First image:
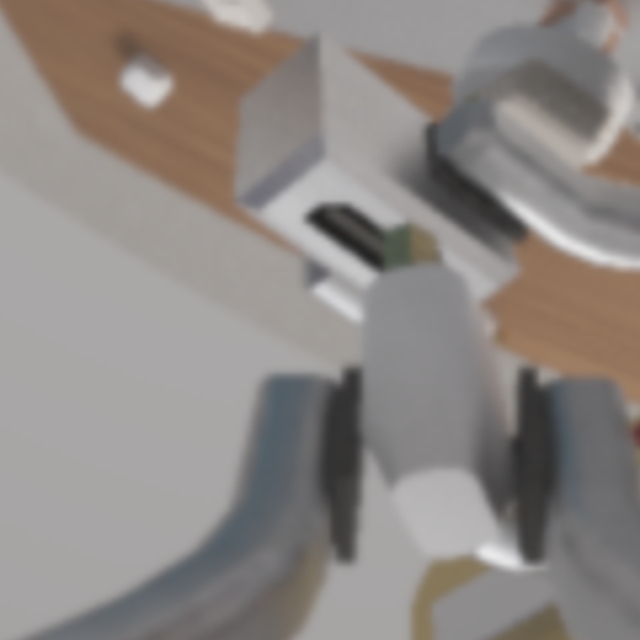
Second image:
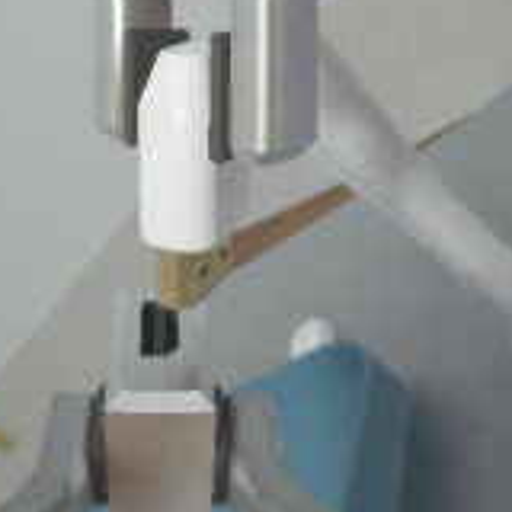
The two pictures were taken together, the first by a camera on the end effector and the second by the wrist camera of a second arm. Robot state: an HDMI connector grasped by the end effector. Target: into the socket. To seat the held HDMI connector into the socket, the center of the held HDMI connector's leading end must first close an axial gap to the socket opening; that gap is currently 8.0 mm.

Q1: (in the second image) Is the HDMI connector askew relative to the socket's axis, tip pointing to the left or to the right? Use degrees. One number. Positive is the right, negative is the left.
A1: +0.8
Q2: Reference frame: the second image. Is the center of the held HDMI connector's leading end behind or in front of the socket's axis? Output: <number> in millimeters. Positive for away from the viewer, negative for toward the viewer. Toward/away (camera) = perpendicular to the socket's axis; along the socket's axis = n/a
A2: -2.2
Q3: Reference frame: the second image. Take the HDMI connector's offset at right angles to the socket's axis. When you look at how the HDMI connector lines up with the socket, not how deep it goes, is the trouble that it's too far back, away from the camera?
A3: No
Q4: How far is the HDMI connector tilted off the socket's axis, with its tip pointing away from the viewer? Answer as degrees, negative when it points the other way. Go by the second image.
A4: -3.2
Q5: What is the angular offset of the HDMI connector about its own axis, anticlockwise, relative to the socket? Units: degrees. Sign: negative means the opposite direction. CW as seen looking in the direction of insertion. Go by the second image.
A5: -27.7
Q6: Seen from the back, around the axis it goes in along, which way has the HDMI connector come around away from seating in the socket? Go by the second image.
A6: Clockwise
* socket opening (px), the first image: [367, 242]
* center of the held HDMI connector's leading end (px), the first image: [426, 273]
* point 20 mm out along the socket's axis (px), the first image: [380, 372]
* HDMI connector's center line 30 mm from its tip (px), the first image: [444, 493]
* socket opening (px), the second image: [159, 327]
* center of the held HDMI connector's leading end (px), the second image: [198, 287]
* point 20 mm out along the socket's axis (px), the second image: [159, 199]
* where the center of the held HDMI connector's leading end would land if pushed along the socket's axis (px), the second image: [197, 336]
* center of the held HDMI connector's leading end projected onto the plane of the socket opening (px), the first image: [418, 226]
